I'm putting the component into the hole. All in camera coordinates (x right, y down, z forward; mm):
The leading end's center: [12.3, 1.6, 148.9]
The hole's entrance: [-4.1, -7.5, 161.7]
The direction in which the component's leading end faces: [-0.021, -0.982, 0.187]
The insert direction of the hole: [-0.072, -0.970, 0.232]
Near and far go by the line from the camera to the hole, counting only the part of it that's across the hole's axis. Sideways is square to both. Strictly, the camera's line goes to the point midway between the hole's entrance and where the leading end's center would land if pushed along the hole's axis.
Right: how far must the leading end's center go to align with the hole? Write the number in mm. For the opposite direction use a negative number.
-16.0
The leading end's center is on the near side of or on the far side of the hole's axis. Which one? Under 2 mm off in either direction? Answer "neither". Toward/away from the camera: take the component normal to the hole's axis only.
Near side
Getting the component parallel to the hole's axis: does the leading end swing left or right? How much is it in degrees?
Left, 3.1 degrees
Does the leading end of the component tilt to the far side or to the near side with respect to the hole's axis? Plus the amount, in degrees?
Near side, 2.6 degrees
